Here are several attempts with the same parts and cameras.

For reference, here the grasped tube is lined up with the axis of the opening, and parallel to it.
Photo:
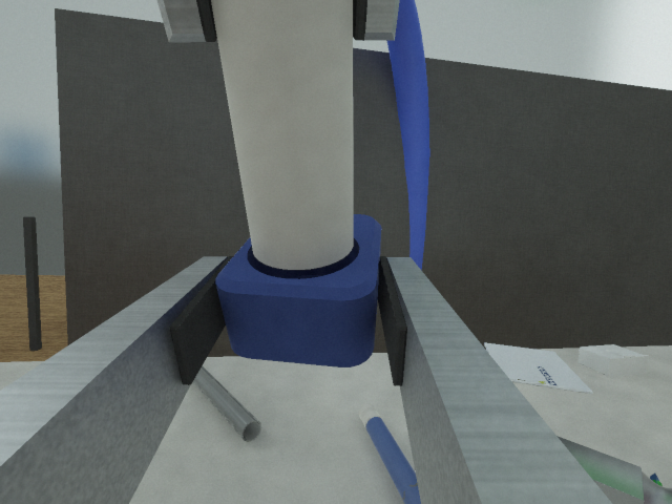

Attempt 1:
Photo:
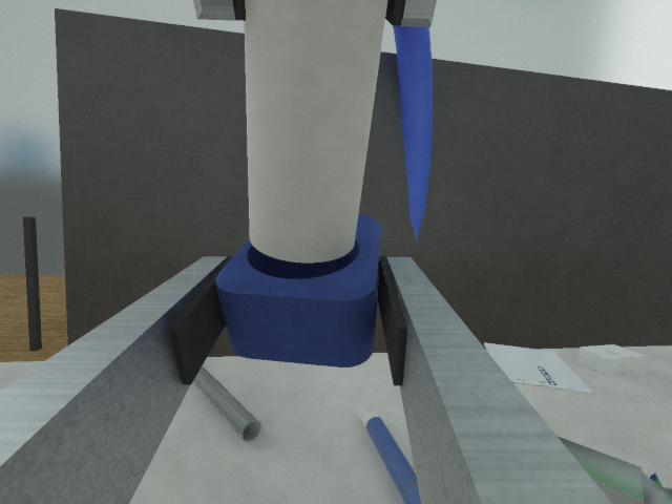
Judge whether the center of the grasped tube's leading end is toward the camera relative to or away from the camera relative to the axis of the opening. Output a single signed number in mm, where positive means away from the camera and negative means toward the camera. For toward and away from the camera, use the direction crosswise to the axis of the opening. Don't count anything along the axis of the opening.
-2

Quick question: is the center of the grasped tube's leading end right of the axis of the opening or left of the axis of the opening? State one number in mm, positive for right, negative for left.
0

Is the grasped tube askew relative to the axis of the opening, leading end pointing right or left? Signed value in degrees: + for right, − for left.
-7

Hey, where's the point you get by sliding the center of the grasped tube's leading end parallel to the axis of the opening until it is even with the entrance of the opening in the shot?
[304, 252]

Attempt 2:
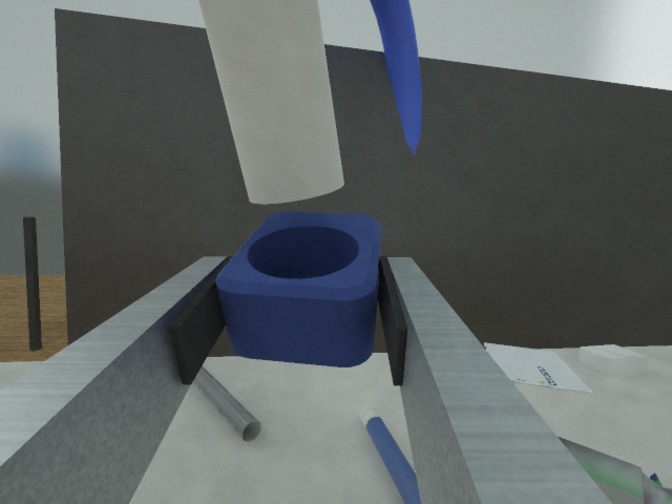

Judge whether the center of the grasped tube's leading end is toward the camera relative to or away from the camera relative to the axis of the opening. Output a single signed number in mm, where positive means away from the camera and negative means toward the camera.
11

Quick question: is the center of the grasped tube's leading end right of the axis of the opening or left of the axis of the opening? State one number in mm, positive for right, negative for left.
-1

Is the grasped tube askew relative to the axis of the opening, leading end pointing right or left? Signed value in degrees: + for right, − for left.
6

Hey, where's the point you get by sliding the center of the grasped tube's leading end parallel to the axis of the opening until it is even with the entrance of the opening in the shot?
[300, 231]

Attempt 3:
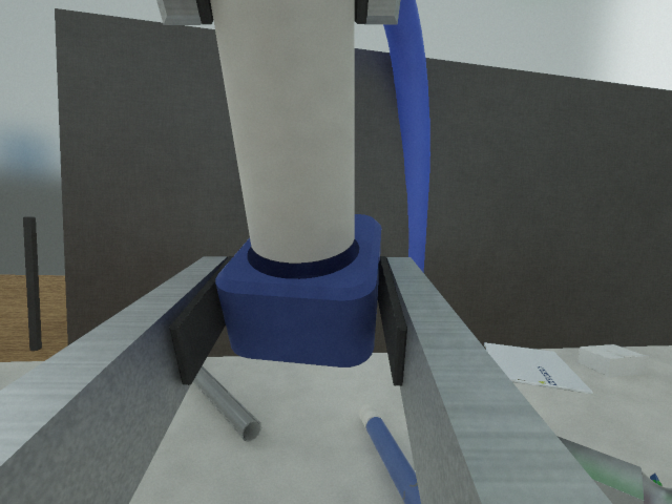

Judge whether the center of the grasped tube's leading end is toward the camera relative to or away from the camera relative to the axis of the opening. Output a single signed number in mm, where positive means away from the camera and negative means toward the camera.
-1

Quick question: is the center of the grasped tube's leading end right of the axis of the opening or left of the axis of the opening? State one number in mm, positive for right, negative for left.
0

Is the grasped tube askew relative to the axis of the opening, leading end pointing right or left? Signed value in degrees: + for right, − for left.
0

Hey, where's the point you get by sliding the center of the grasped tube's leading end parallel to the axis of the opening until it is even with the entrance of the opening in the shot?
[304, 250]

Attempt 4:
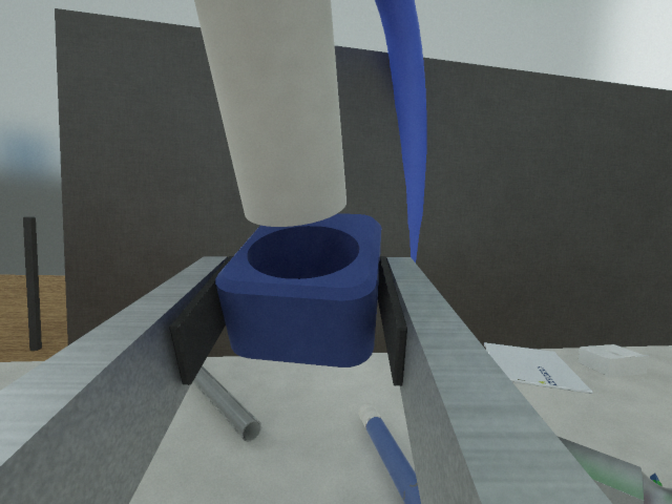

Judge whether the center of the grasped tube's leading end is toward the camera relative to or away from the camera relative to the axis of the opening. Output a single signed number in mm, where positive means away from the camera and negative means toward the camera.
4

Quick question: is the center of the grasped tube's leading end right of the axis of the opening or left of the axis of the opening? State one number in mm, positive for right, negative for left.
-1

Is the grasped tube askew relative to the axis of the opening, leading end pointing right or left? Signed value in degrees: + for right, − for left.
4

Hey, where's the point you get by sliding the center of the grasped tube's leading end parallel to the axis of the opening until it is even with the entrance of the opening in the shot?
[299, 242]

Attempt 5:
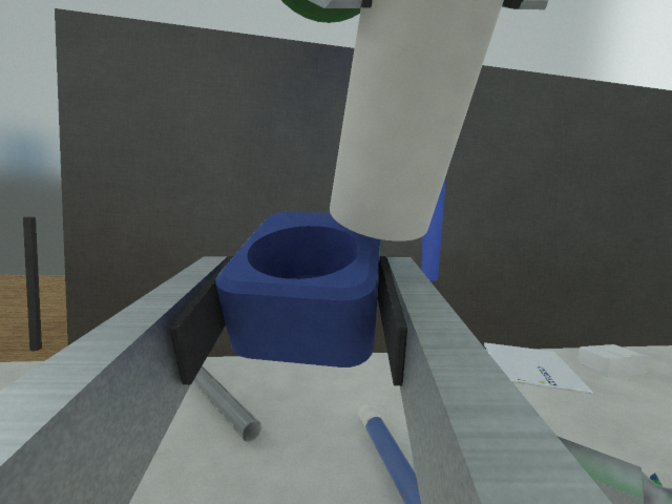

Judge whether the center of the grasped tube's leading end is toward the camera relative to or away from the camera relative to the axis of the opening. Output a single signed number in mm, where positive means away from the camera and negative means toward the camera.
4

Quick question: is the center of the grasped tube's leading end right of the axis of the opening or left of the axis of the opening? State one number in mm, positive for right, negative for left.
20

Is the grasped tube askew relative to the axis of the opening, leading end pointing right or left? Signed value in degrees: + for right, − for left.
-10

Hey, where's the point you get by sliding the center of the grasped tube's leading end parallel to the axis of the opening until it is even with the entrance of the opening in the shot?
[377, 241]

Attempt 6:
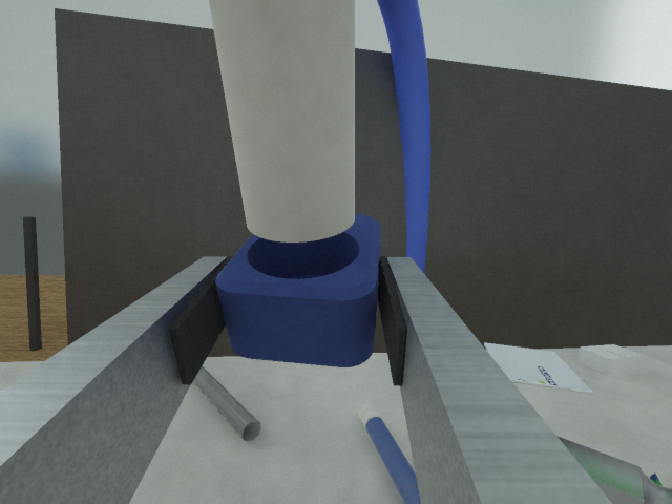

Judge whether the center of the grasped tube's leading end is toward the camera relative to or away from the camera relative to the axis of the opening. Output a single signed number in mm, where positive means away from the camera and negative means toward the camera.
-2

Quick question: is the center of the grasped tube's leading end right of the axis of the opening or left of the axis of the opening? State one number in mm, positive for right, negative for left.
0

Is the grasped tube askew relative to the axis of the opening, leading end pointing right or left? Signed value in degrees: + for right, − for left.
0

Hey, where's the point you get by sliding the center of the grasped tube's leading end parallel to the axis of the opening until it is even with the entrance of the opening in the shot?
[304, 252]

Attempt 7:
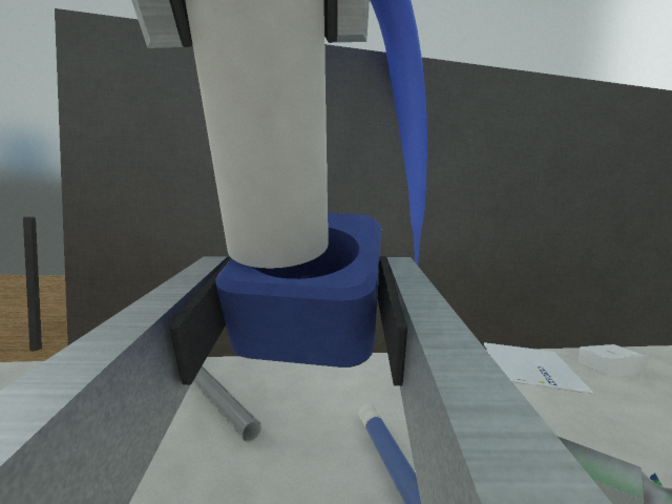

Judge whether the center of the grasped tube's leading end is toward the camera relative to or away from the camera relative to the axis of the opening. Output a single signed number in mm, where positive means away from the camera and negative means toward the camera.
2

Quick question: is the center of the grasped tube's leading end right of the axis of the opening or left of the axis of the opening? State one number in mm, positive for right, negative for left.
-7

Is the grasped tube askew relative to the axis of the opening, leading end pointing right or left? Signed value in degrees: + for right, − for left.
-2

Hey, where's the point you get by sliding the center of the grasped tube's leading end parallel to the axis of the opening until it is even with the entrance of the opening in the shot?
[279, 247]
